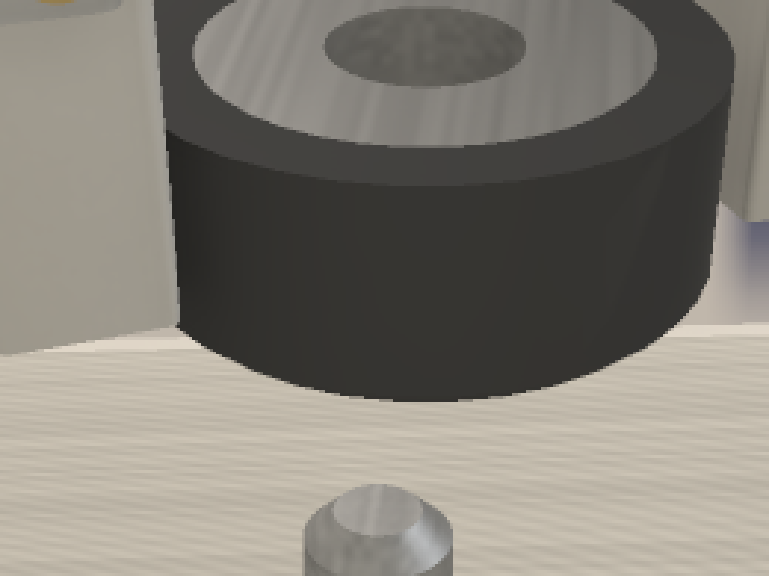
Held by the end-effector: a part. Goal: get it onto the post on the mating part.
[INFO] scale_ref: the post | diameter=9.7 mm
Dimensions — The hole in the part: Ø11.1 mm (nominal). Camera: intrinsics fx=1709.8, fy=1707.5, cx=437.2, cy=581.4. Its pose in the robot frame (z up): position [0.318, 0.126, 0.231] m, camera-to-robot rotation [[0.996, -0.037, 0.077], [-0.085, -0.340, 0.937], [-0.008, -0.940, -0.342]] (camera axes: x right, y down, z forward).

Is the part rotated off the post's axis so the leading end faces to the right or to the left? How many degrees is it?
0.7 degrees right
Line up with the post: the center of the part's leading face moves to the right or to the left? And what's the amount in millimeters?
3 mm left
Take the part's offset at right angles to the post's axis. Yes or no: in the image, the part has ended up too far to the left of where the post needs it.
No
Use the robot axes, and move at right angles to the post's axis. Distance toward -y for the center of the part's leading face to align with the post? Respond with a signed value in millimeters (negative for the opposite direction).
3
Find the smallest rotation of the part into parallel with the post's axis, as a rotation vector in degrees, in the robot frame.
[-2, 1, 0]
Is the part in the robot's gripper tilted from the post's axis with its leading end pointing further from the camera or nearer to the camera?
Further
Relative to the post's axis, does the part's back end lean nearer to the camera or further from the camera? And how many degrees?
2.1 degrees nearer
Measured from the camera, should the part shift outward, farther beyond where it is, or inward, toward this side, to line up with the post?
Inward
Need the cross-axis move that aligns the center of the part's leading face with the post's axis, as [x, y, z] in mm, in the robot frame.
[-3.1, -3.5, -1.1]
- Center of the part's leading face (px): (425,251)
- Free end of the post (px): (377,509)
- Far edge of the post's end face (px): (378,484)
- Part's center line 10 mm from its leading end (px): (425,92)
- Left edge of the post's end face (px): (333,509)
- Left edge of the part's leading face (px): (141,252)
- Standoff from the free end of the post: 16 mm
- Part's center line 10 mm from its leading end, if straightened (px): (427,89)
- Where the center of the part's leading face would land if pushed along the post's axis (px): (421,476)
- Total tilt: 2.2 degrees
